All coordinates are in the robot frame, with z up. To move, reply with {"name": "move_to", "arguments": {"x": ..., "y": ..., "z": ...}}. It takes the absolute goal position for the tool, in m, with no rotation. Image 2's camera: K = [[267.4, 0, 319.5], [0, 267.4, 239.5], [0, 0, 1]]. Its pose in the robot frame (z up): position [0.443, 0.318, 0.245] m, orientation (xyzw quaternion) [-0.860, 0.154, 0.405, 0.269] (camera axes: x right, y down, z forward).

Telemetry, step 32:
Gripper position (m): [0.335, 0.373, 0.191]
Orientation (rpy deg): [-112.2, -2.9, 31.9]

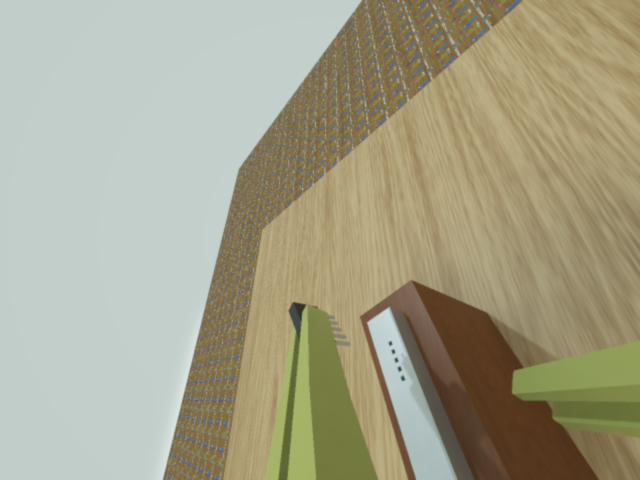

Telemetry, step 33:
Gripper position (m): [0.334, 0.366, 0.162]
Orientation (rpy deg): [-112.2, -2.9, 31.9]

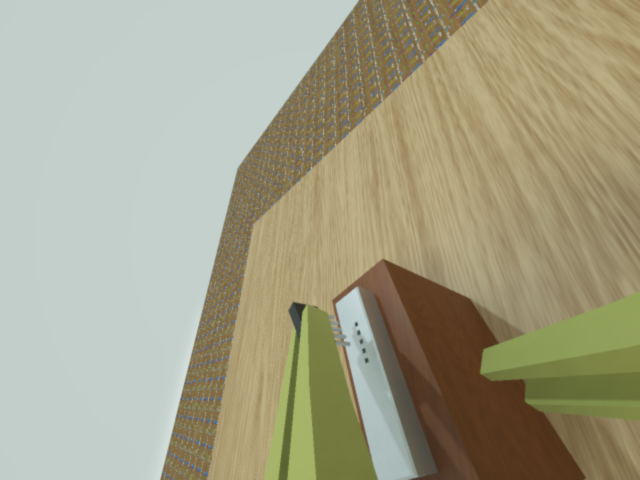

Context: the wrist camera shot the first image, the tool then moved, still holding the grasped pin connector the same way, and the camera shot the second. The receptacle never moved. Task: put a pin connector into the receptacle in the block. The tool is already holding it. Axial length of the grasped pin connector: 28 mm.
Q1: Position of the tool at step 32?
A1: [0.335, 0.373, 0.191]

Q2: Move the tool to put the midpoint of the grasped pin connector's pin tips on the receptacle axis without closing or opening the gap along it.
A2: {"name": "move_to", "arguments": {"x": 0.336, "y": 0.361, "z": 0.162}}

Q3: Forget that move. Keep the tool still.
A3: {"name": "move_to", "arguments": {"x": 0.334, "y": 0.366, "z": 0.162}}

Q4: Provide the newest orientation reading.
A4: [-112.2, -2.9, 31.9]
